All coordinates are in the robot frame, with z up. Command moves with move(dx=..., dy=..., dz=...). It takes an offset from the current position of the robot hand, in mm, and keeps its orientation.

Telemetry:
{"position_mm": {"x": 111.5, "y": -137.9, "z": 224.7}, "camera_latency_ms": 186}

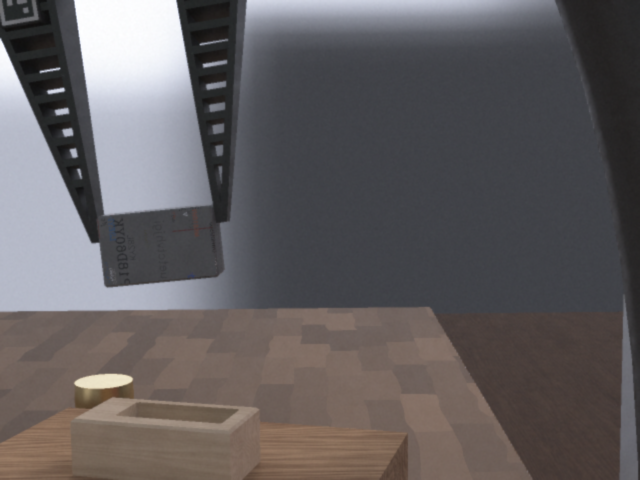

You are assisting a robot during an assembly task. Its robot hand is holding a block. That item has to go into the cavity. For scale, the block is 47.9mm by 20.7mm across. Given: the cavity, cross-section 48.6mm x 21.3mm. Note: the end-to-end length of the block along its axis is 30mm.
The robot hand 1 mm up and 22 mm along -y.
move(dx=0.0, dy=-22.0, dz=1.0)
